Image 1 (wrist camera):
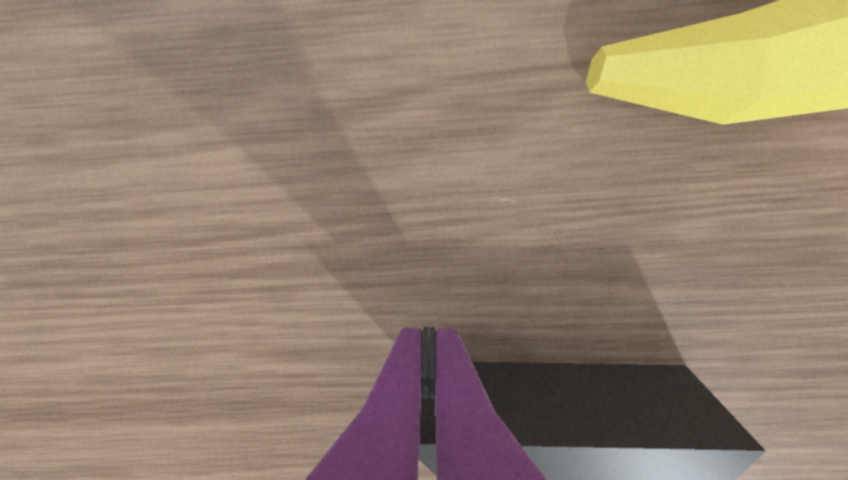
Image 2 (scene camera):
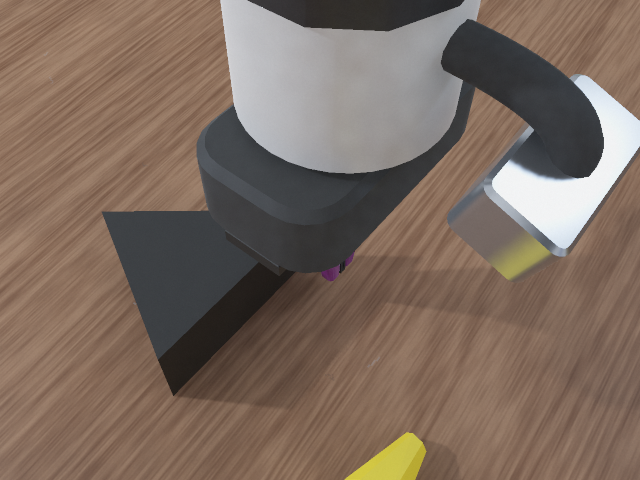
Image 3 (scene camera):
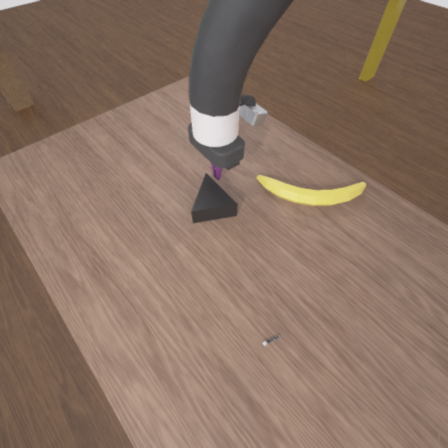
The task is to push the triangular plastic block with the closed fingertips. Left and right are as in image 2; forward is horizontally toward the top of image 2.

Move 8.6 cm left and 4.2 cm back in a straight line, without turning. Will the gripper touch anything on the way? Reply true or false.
true
